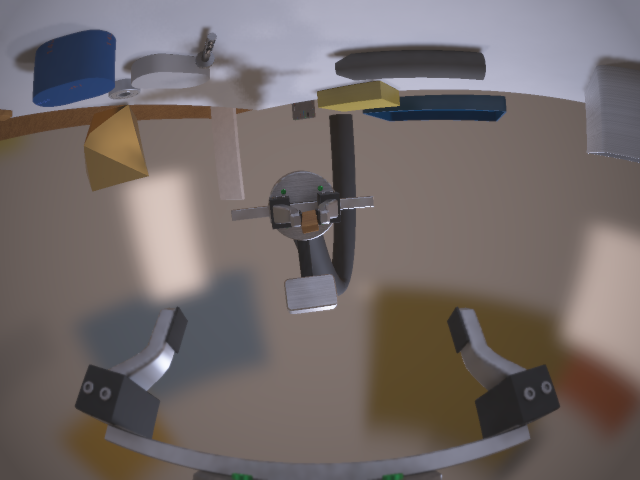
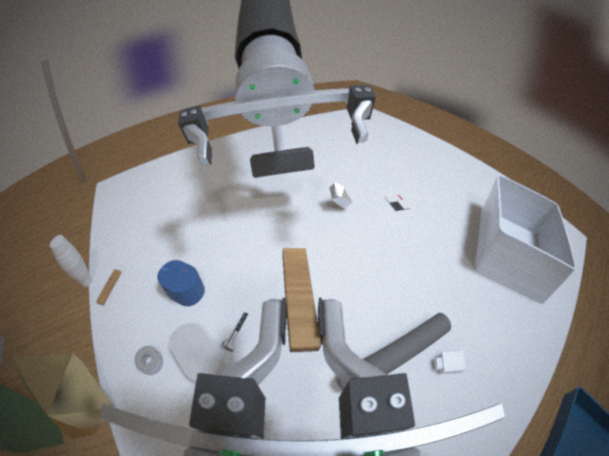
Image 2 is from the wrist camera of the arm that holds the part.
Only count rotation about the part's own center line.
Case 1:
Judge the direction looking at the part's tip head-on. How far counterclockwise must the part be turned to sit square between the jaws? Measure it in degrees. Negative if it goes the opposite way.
-7
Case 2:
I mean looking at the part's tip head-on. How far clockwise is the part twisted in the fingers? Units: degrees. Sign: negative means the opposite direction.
-7
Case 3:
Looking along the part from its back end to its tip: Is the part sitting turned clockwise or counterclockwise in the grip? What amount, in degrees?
clockwise, 7°
